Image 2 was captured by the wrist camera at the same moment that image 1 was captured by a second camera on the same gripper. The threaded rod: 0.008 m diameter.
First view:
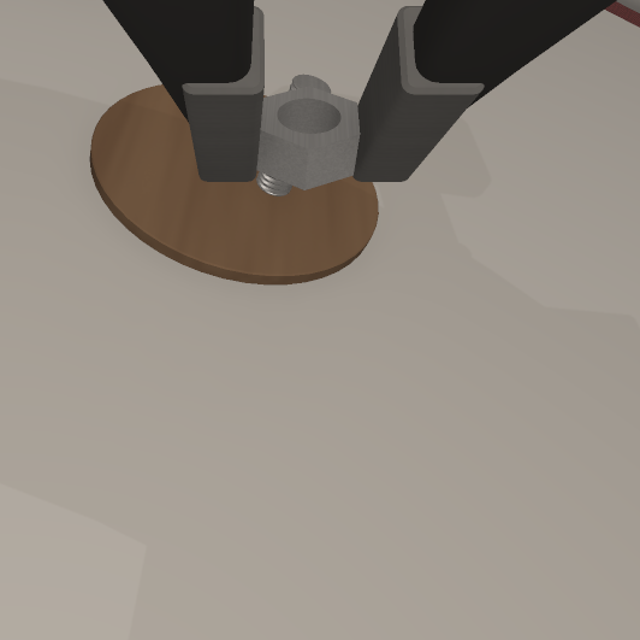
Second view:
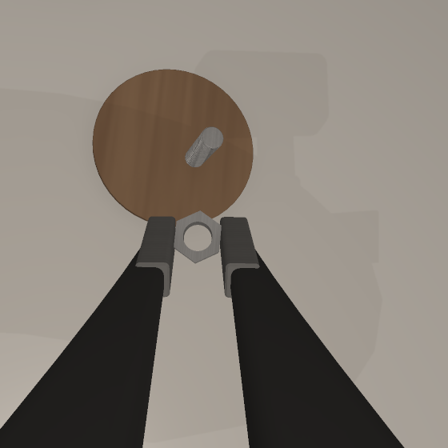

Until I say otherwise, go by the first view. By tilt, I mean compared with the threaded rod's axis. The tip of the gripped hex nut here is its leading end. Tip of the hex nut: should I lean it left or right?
Left.
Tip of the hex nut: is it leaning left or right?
Right.
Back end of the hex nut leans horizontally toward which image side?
Left
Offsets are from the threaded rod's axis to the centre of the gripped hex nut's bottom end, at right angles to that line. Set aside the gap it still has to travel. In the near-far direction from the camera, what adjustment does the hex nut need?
Move it farther from the camera.
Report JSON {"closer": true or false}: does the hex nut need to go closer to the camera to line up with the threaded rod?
{"closer": false}
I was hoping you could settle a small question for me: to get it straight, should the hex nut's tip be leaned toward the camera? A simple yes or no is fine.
Yes
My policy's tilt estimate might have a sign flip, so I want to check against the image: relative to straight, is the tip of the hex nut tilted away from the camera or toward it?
The tip is tilted away from the camera.
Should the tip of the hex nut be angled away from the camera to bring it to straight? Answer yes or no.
no
